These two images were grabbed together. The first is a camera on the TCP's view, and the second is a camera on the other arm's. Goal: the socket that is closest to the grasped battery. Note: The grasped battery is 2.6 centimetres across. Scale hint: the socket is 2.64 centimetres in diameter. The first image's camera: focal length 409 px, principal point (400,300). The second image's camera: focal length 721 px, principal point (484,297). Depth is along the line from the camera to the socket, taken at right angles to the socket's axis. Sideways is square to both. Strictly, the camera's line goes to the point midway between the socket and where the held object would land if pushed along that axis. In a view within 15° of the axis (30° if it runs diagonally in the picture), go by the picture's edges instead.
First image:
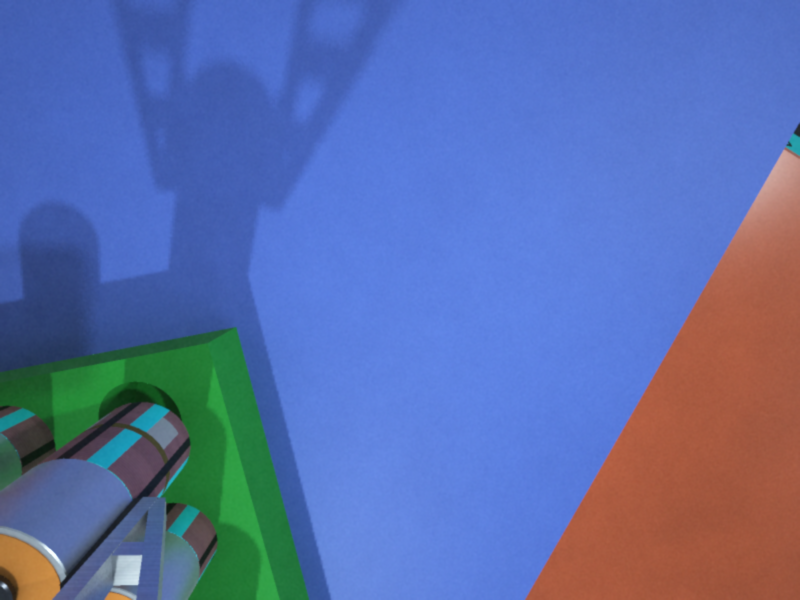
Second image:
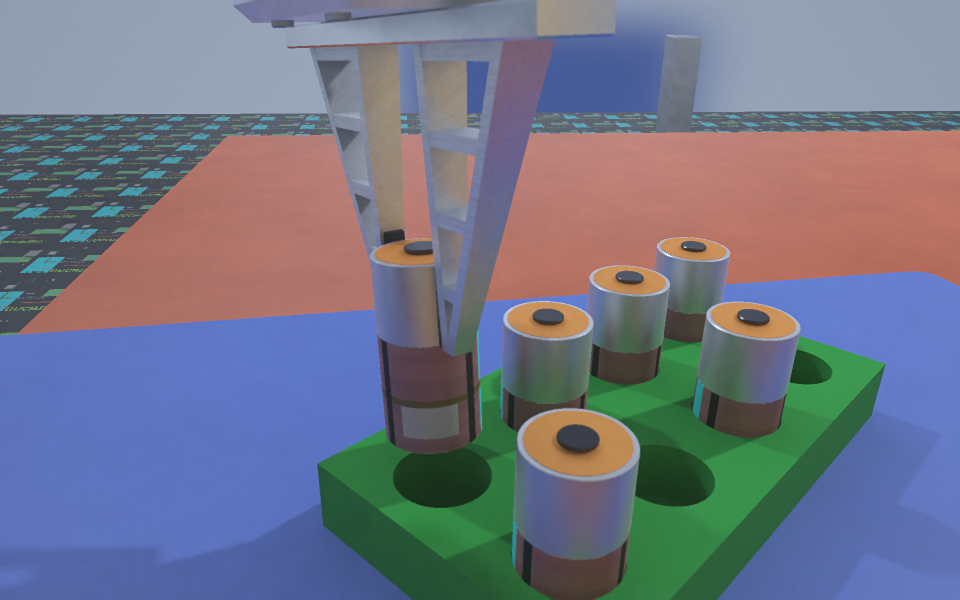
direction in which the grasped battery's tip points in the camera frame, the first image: [-0.08, -0.17, 0.98]
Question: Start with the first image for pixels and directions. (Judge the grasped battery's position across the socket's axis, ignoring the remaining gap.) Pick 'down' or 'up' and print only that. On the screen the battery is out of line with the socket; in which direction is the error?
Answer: down
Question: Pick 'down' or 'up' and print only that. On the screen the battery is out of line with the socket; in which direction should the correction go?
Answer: up
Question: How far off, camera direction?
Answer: 5 mm too close to the camera.
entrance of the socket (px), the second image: (442,474)
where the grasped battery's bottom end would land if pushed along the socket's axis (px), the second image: (434,458)
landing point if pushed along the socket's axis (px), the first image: (163,427)
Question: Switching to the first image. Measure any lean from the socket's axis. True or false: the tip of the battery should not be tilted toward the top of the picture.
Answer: True
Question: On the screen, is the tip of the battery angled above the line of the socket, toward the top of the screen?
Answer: Yes
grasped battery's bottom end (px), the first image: (144,443)
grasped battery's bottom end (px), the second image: (434,428)
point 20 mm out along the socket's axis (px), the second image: (441,410)
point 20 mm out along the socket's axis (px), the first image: (92,456)
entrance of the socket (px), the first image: (140,421)
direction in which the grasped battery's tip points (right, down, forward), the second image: [0.04, 0.94, 0.34]
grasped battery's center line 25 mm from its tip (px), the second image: (428,343)
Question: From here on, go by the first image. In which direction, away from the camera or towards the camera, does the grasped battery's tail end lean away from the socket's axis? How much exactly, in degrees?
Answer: 4 deg towards
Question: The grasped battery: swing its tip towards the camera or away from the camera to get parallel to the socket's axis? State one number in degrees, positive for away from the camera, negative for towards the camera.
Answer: -4
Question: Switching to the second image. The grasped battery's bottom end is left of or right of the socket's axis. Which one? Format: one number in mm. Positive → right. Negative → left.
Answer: -2
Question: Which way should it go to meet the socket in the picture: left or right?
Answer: Right
